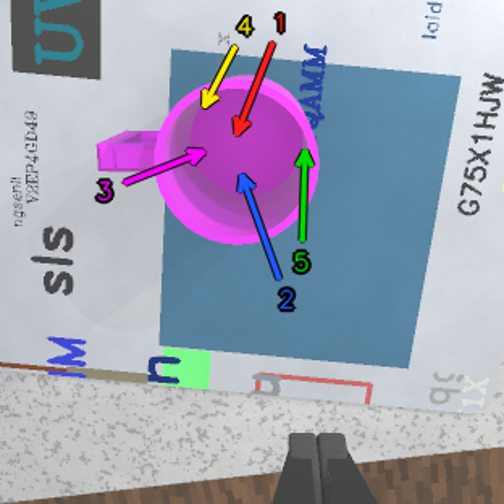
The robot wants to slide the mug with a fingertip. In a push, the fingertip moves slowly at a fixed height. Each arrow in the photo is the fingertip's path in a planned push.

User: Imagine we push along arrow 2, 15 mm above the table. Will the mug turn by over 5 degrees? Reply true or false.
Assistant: false
